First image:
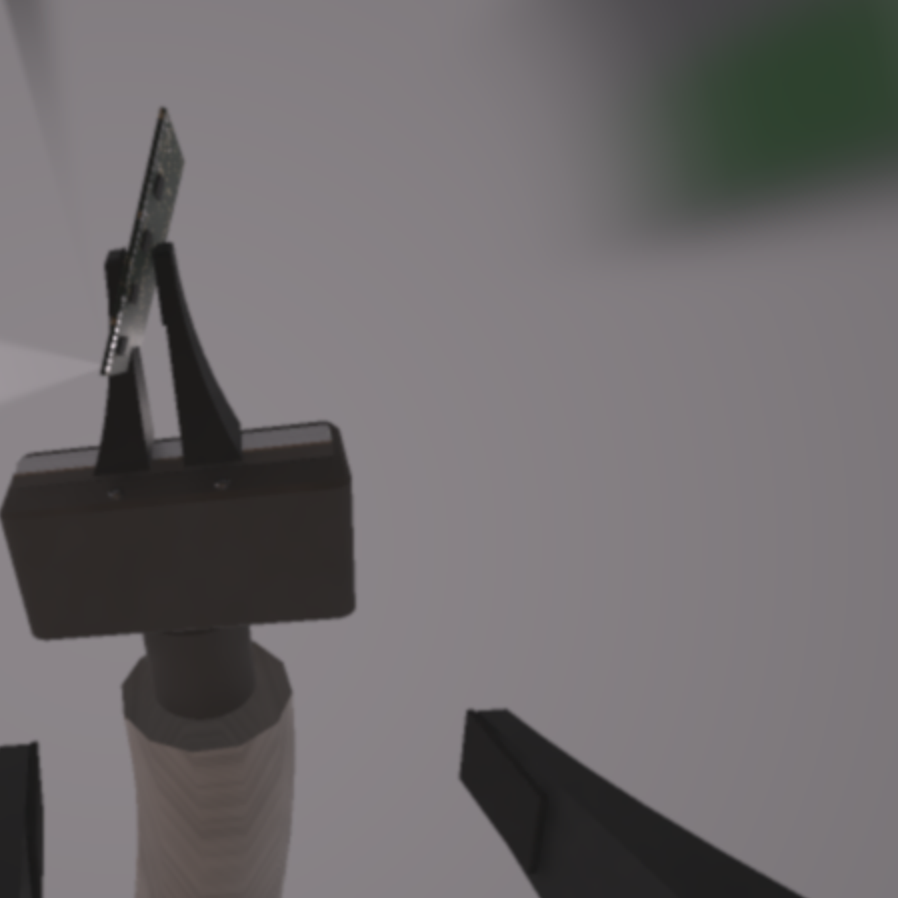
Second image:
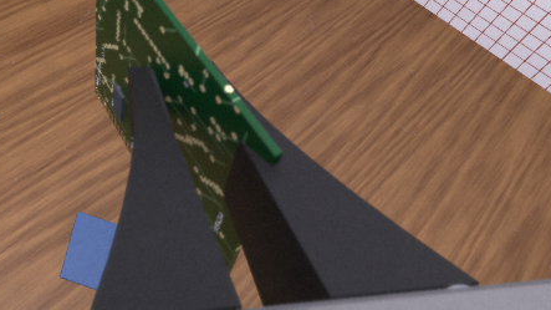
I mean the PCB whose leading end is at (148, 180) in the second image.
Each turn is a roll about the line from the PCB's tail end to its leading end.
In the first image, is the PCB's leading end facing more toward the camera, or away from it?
Toward

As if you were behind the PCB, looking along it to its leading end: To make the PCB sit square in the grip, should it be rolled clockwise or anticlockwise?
Clockwise

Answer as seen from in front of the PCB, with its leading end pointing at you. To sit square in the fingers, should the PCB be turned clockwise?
No

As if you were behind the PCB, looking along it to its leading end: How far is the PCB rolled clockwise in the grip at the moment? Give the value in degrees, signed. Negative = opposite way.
-20
